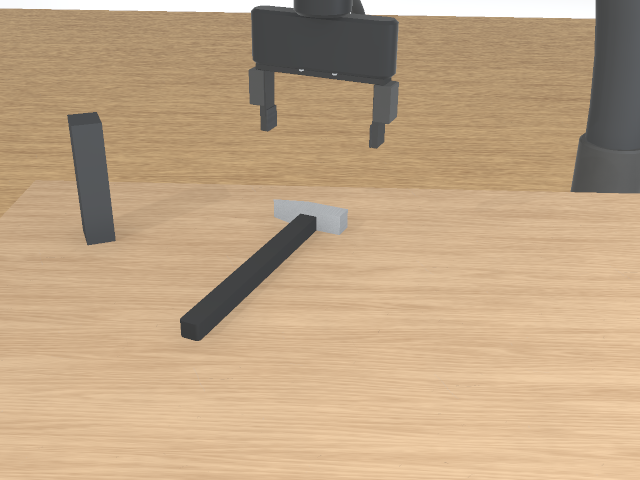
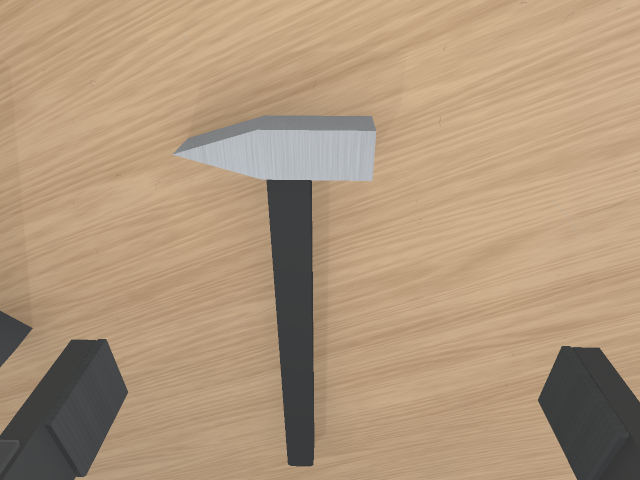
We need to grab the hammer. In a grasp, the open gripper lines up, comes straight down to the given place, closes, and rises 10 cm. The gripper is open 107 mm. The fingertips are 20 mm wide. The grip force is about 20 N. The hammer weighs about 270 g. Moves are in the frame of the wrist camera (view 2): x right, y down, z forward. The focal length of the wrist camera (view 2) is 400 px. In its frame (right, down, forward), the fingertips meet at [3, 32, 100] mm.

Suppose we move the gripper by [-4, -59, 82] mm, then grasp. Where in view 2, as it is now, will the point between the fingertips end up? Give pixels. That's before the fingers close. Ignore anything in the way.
[316, 180]

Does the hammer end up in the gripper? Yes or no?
Yes
